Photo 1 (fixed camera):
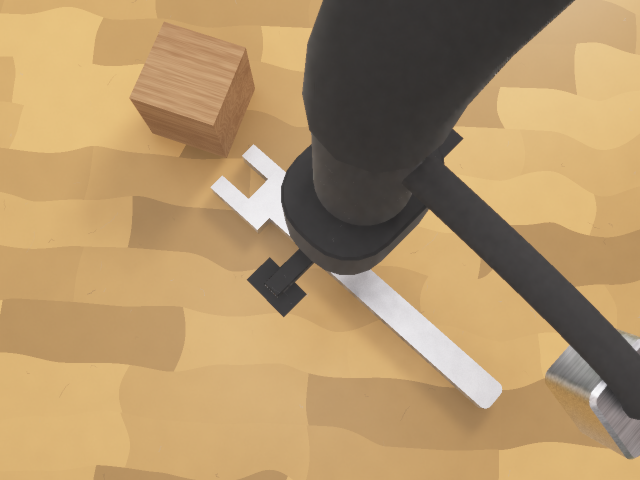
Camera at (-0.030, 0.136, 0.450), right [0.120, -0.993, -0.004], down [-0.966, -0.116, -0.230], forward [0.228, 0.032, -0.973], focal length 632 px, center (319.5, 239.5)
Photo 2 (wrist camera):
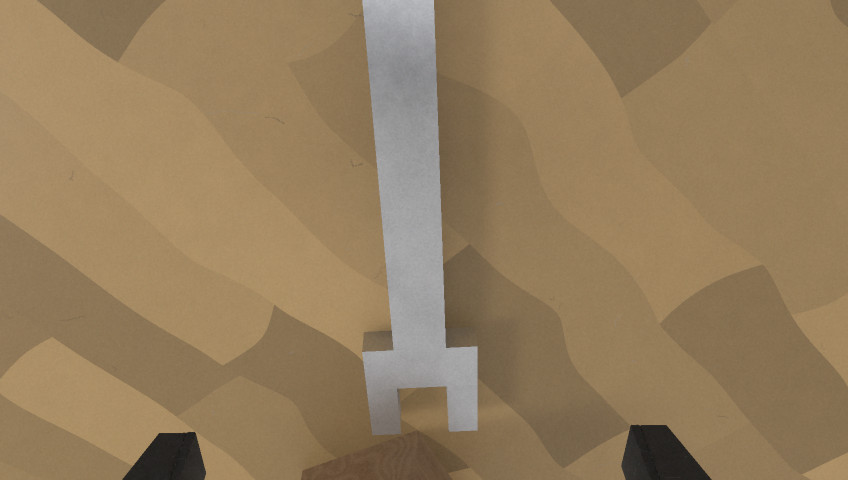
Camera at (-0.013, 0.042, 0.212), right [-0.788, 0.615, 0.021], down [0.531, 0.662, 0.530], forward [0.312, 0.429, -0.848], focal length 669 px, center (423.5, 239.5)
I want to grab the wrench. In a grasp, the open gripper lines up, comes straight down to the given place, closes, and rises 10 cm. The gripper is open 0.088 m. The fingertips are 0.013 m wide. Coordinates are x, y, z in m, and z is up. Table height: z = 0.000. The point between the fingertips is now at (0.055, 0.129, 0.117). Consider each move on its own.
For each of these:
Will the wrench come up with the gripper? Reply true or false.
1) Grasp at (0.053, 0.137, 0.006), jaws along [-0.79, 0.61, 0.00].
true
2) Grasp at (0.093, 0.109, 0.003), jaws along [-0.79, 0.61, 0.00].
false
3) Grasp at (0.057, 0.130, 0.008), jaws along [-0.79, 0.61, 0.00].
true
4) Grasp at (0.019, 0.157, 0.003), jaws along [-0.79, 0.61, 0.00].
false
